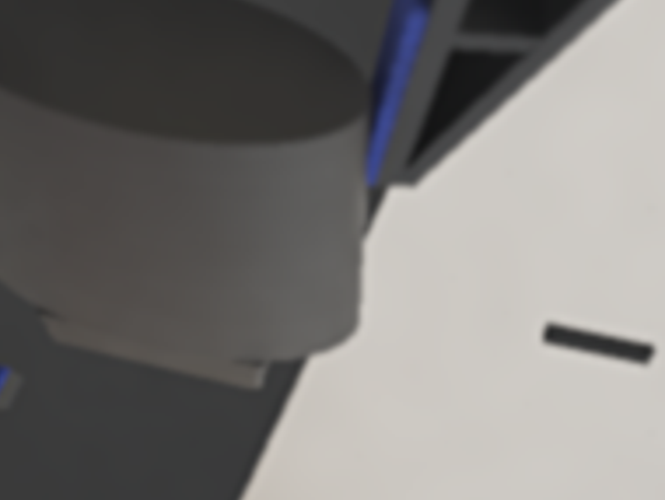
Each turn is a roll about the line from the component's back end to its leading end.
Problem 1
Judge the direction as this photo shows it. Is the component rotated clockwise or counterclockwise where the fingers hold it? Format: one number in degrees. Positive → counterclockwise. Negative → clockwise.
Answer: -9
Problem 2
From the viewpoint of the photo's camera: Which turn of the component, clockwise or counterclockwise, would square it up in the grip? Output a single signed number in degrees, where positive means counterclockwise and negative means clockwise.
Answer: 9
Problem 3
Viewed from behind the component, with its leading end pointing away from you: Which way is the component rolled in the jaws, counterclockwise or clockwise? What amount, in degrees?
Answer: Clockwise, 9°
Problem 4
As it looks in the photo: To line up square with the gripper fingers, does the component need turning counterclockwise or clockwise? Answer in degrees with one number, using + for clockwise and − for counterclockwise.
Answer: -9
